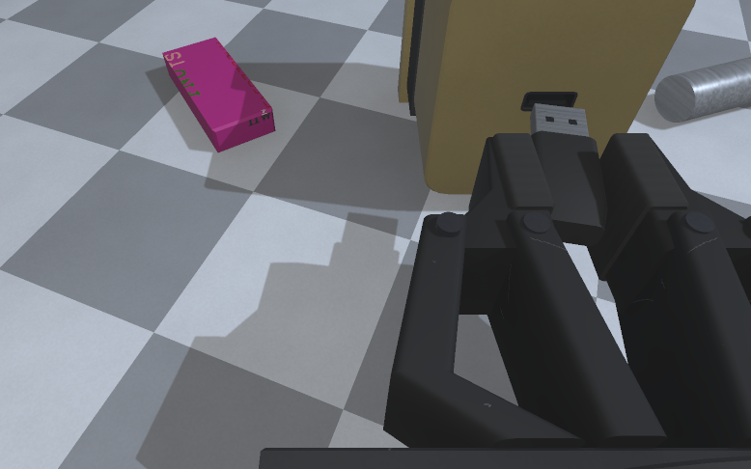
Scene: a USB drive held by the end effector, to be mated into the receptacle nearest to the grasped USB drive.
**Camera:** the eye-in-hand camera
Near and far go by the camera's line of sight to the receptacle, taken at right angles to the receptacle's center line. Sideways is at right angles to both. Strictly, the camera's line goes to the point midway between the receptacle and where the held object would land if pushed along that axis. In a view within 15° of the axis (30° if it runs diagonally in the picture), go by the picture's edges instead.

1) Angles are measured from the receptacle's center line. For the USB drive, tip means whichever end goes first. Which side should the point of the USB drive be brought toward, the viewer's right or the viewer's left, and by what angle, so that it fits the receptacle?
The viewer's left, 10°
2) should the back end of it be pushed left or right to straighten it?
right
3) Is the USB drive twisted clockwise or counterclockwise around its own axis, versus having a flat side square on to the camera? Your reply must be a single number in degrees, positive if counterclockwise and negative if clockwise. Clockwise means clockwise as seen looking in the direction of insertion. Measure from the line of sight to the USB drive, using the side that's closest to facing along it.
-20
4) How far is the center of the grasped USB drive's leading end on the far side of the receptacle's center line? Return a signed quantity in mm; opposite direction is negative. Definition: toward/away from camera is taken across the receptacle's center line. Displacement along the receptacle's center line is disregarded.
-2.1
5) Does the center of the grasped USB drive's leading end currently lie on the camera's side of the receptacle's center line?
yes
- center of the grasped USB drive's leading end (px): (556, 112)
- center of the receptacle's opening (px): (548, 101)
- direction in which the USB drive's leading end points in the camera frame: [0.19, -0.74, 0.64]
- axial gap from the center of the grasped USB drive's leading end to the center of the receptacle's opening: 7.2 mm
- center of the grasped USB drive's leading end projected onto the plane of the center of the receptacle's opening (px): (549, 94)
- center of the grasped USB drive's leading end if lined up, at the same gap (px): (556, 119)
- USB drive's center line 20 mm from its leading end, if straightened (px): (581, 170)
